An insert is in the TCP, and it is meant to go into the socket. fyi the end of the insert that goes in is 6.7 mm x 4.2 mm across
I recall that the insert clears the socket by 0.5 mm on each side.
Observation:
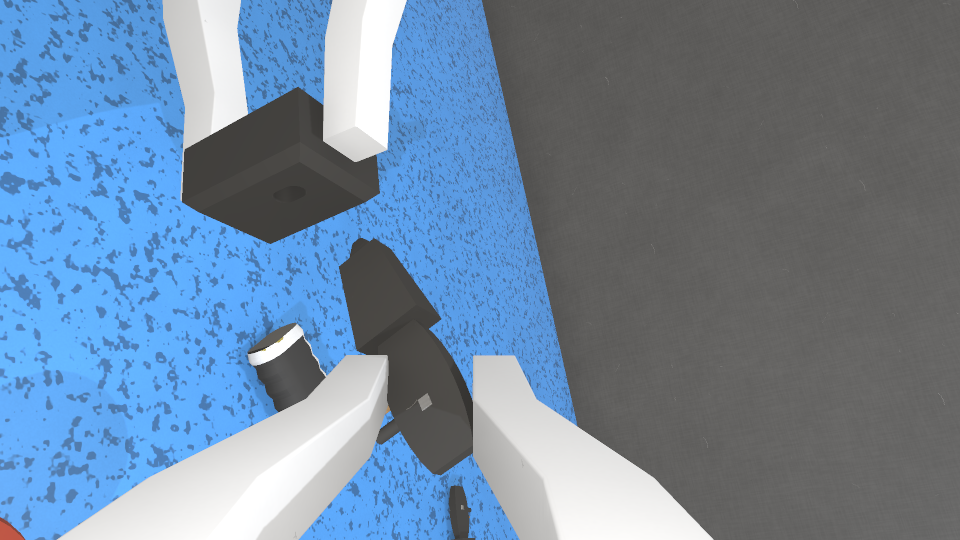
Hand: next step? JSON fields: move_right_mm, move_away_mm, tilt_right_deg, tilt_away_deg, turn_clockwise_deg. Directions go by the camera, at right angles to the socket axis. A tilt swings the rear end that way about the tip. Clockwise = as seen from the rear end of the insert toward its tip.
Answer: {"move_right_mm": -14.5, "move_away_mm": -16.8, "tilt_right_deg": -15, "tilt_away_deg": 15, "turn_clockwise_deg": -2}

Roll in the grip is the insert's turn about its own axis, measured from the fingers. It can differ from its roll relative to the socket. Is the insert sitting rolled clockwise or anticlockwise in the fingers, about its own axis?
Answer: anticlockwise

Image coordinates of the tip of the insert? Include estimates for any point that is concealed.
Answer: (358, 242)

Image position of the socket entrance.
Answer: (289, 194)

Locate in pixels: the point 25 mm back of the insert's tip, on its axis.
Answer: (394, 323)

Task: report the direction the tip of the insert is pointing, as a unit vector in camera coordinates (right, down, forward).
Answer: [-0.42, -0.72, 0.55]

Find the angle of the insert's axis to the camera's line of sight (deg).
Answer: 50
